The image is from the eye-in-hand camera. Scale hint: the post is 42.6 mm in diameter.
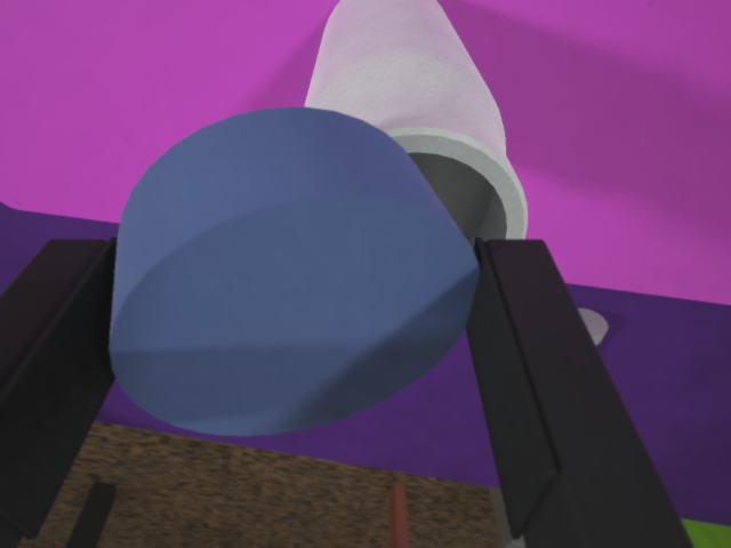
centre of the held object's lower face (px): (287,249)
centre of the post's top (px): (409,241)
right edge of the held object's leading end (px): (426,225)
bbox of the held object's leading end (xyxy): [118, 105, 427, 343]
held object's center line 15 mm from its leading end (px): (308,321)
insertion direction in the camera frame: [0.00, -0.66, 0.76]
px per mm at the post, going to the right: 5.5
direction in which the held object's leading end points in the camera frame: [-0.30, -0.70, 0.65]
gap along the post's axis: 9.6 mm
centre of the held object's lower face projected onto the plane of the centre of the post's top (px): (294,216)

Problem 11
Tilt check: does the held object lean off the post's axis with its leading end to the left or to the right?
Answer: left

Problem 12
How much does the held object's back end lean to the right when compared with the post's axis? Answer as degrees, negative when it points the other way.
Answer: 18

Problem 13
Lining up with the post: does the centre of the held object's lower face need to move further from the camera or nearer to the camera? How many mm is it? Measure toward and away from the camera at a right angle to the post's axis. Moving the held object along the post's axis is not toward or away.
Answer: further, 4.6 mm

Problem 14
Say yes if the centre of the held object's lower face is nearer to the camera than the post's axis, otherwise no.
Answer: yes

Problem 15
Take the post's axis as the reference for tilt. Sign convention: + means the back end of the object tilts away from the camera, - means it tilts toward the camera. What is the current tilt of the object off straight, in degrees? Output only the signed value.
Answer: +6
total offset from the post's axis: 21.1 mm
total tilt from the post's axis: 18 degrees
